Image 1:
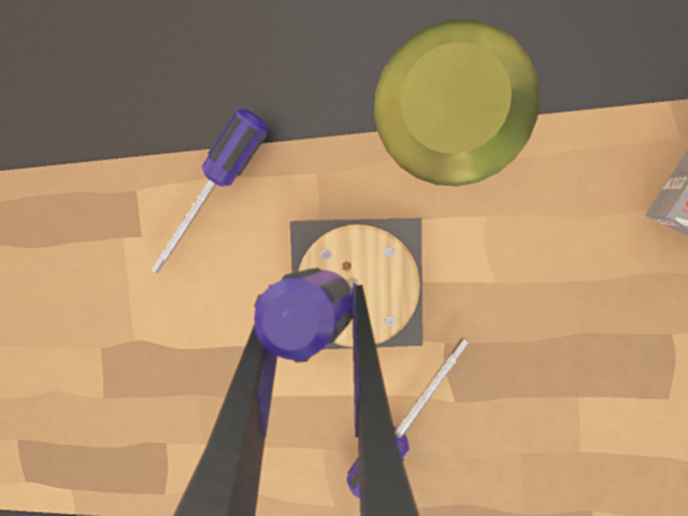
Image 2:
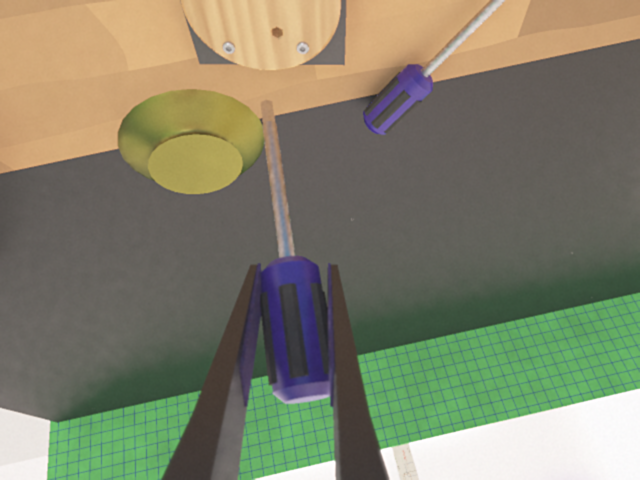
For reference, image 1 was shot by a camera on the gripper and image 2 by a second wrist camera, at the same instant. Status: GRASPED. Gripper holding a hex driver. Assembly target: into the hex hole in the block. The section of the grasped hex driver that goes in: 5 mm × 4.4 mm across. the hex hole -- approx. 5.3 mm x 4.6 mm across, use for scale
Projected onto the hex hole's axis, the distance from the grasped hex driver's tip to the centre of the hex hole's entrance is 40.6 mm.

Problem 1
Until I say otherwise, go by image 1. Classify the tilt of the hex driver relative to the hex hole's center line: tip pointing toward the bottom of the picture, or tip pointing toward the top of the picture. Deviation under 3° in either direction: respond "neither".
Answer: Down
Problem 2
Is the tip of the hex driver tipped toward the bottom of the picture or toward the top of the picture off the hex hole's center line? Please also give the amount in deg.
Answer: 5° down
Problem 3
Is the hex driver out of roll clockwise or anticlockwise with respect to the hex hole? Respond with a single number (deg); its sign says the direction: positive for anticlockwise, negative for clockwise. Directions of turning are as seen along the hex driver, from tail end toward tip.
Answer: -2
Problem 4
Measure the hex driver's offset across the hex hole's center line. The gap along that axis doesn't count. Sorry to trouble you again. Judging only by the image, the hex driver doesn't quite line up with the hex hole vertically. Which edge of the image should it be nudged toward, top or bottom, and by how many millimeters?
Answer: Top, 1.5 mm
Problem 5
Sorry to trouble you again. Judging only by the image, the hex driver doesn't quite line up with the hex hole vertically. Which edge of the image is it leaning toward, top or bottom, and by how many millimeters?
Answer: Bottom, 1.5 mm
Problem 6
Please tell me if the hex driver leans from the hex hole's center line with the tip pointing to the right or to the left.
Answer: Right
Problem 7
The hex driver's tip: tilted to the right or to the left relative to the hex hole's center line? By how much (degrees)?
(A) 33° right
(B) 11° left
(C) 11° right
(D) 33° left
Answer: C
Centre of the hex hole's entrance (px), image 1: (347, 266)
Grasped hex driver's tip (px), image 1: (352, 282)
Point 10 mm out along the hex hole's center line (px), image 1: (348, 269)
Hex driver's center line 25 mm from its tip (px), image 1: (344, 288)
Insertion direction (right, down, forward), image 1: [-0.04, -0.12, 0.99]
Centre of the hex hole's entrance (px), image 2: (277, 33)
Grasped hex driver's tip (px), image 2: (266, 103)
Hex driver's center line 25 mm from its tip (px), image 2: (274, 160)
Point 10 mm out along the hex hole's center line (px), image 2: (275, 49)
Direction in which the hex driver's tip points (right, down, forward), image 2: [-0.15, -0.90, 0.40]
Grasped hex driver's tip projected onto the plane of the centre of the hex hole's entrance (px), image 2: (275, 30)
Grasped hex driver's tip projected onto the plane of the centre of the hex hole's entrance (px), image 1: (348, 269)
